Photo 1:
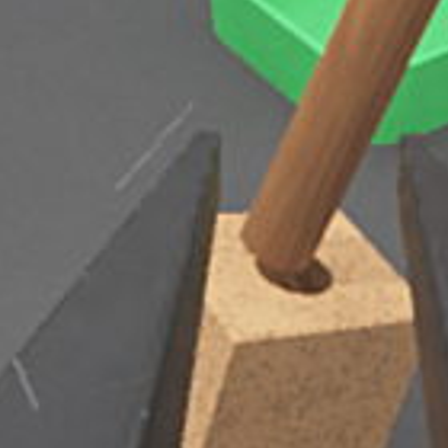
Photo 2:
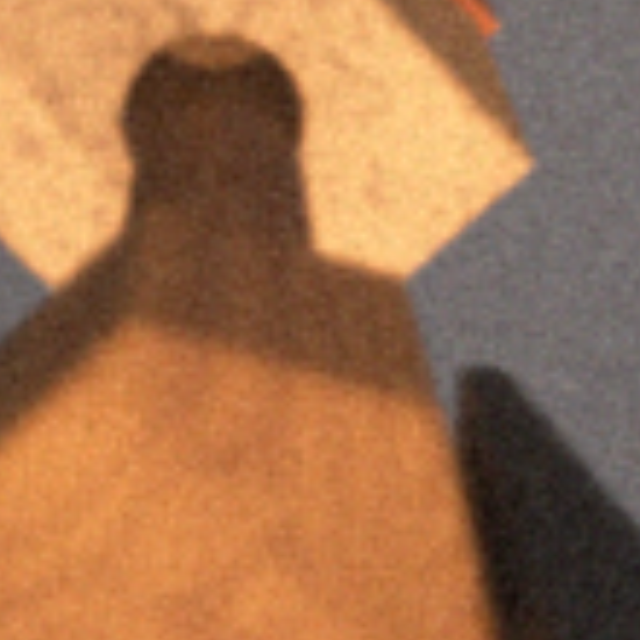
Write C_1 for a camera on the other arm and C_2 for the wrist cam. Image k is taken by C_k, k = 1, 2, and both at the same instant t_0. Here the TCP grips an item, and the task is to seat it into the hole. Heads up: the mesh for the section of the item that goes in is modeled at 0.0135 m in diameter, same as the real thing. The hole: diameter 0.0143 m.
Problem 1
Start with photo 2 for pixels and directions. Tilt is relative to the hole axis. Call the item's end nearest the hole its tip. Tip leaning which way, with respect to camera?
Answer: Away from the camera.

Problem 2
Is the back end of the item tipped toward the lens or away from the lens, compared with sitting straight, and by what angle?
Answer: Toward the lens, 7°

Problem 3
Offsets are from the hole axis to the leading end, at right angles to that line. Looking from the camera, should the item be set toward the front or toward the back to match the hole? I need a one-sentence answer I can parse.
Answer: It should be set toward the front.
